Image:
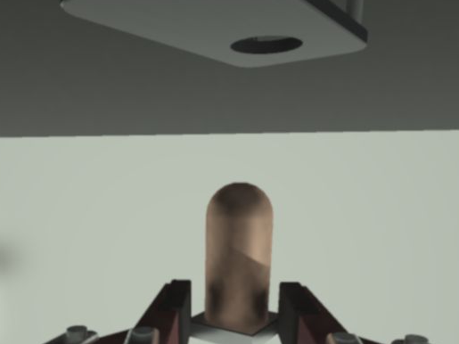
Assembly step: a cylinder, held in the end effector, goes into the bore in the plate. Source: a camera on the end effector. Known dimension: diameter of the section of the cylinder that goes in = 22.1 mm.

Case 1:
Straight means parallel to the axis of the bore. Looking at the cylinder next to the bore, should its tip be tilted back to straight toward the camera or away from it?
Its tip should be tilted back toward the camera.

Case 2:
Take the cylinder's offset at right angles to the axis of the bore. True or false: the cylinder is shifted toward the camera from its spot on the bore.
True

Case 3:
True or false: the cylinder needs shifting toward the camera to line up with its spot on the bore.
False

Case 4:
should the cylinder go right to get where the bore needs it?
yes

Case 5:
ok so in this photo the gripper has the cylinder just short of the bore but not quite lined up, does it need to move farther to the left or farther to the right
farther to the right

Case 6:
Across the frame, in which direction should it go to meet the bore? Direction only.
right
